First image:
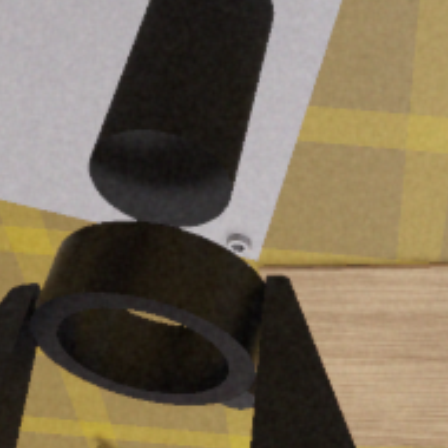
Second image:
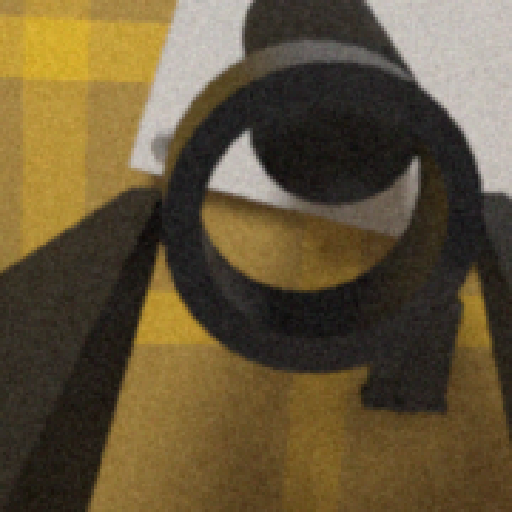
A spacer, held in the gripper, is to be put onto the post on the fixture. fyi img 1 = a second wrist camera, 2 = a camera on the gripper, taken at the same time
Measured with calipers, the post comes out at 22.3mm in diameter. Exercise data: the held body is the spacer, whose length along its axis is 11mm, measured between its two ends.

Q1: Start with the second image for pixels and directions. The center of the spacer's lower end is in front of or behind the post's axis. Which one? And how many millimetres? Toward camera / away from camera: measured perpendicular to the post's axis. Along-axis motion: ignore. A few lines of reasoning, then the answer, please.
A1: The second image: leading end at (310, 183), post at (338, 122)
The first image: leading end at (165, 283), post at (160, 181)
Let g be the gap along the axis, d the offset away from the second image's camera, and s the offset to the right in the second image
s ≈ -4.9 mm
In the second image it looks 5.1 mm out along the axis: 0.34 g + 0.94 d + 0.05 s = 5.1
In the first image it looks 13.7 mm out along the axis: 0.76 g - 0.52 d + 0.39 s = 13.7
Solving: g = 19.6 mm, d = -1.4 mm
=> In front, 1.4 mm

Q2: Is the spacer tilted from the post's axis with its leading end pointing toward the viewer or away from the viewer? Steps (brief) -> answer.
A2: If it were straight, the spacer would be seen about 23° from end-on
It's seen about 20° from end-on
Its back end leans 23 - 20 = 3° toward the viewer, so its leading end points away from the viewer
=> Away

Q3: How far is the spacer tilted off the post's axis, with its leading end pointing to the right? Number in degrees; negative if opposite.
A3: -4

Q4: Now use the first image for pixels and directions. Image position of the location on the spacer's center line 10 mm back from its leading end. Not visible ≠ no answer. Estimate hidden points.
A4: (146, 345)

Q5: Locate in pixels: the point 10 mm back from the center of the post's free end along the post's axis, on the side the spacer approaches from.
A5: (145, 230)

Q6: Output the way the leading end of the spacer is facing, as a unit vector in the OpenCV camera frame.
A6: [0.13, -0.80, 0.59]

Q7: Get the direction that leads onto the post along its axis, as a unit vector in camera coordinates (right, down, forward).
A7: [0.08, -0.75, 0.66]

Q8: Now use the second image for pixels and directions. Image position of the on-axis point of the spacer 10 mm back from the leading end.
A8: (325, 216)

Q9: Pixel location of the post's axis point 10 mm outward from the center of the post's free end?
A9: (347, 150)

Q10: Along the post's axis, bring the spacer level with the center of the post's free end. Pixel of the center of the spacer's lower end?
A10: (297, 122)

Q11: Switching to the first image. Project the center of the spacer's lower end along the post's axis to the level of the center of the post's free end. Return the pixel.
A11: (193, 183)

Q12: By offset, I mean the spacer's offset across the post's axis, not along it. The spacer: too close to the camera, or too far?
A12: Too close

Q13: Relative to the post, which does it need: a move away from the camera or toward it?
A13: away

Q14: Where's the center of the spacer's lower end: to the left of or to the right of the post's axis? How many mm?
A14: Right, 4.8 mm
